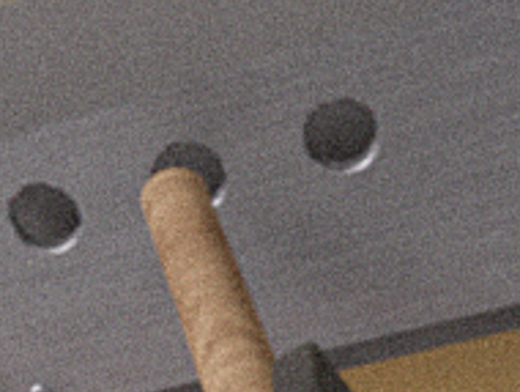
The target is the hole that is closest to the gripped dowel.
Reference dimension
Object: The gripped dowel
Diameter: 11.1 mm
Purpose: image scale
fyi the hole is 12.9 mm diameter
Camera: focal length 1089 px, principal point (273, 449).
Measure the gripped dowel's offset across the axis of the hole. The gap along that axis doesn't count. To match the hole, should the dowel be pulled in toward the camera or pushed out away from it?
Pushed out
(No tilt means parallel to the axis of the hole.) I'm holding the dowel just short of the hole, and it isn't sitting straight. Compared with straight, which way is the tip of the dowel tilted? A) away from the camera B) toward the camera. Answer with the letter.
B
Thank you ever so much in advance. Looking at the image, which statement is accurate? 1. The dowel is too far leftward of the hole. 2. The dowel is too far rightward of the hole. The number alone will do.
1
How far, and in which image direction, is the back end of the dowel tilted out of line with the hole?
19° to the right
